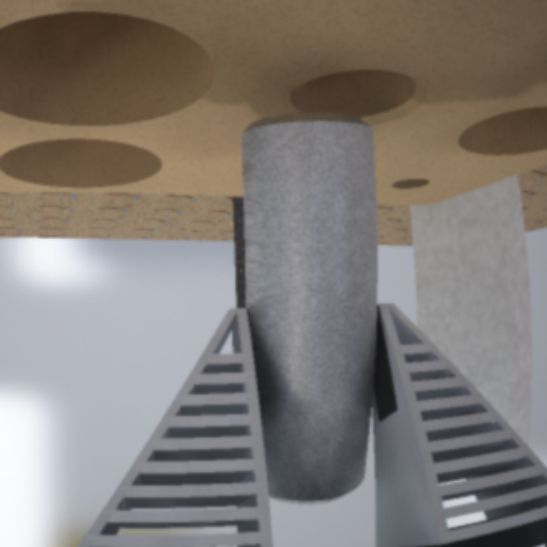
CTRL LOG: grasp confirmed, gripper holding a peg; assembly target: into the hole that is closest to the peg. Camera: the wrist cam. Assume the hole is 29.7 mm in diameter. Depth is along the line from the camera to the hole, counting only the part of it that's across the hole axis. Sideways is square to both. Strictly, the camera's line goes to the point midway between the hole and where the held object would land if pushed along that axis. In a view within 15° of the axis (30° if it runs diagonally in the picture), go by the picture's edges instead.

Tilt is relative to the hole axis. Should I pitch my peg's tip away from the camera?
Yes.

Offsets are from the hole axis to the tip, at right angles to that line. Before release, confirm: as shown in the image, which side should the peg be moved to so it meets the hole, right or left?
Right

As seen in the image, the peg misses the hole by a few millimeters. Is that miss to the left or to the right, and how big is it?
To the left, 11.1 mm

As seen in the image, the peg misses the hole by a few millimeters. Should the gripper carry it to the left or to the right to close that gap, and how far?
To the right, 11.1 mm

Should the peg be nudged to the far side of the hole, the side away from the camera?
Yes

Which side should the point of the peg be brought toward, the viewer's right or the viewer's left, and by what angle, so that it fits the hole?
The viewer's left, 3.0°

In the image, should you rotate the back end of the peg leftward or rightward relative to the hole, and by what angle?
Rightward, 3.0°
